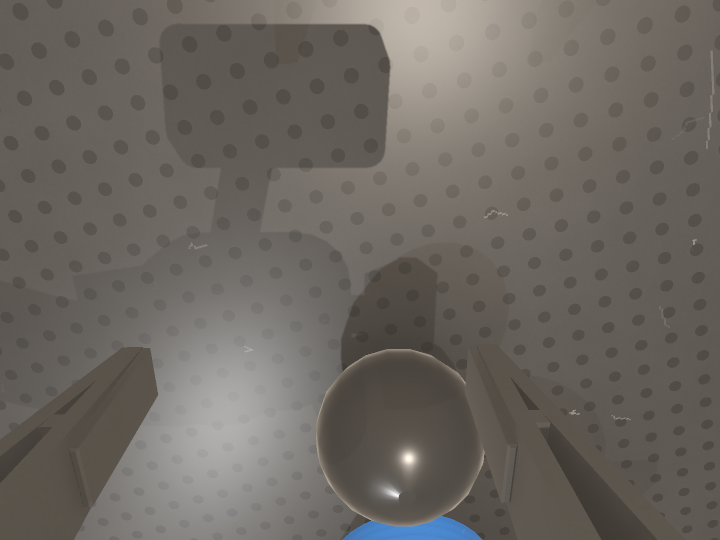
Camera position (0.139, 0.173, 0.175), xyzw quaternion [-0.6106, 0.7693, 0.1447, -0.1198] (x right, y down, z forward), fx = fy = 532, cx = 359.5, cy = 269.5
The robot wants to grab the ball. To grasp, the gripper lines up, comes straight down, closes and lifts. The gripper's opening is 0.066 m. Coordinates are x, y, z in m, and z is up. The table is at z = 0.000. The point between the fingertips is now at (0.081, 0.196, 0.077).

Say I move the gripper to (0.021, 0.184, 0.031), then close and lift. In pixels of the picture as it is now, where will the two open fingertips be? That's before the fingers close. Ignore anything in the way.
(304, 437) and (503, 435)

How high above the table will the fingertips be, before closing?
0.031 m

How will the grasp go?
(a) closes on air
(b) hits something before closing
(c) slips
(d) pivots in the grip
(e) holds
e
